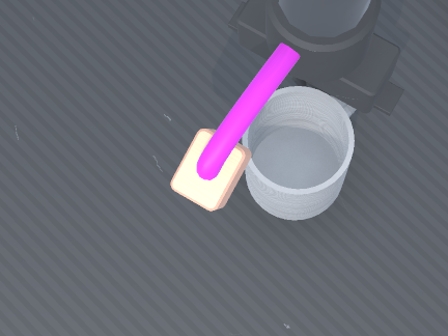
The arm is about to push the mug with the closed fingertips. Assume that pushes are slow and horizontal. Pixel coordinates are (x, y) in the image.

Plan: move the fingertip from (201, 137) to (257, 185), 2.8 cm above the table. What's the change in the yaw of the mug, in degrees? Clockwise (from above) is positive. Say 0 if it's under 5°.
-34
